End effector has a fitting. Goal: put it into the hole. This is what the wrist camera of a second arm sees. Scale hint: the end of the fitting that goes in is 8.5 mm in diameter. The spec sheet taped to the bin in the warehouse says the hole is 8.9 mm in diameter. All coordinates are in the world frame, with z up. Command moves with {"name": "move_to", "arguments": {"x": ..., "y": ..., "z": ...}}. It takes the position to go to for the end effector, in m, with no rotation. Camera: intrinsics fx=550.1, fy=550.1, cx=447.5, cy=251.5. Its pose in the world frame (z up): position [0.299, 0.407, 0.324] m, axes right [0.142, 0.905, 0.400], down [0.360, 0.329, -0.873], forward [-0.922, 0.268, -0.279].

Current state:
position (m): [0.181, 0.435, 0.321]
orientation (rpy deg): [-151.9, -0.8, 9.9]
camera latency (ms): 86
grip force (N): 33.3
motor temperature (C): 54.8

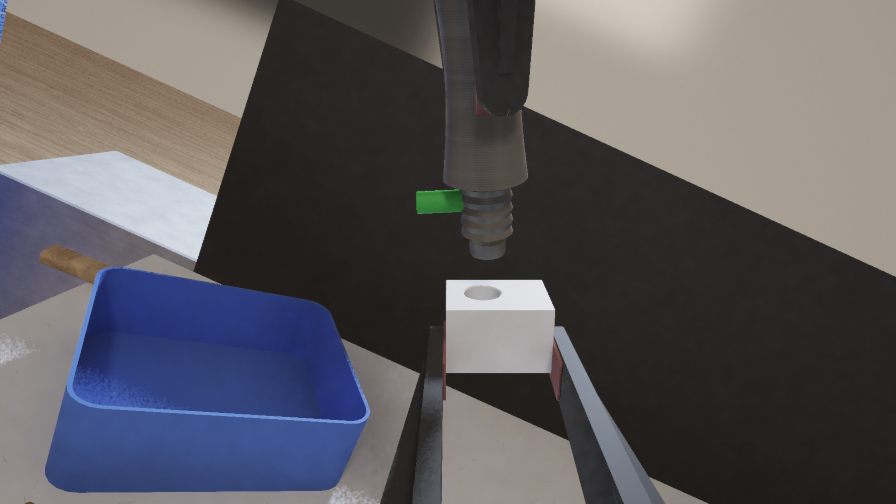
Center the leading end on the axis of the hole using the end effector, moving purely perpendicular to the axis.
{"name": "move_to", "arguments": {"x": 0.183, "y": 0.434, "z": 0.320}}
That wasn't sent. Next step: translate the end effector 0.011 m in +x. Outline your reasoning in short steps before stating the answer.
Now at [0.181, 0.435, 0.321]
Move by [0.011, 0.000, 0.000]
x: 0.181 + 0.011 = 0.192
y: 0.435 + 0.000 = 0.435
z: 0.321 + 0.000 = 0.321
Final answer: {"name": "move_to", "arguments": {"x": 0.192, "y": 0.435, "z": 0.321}}
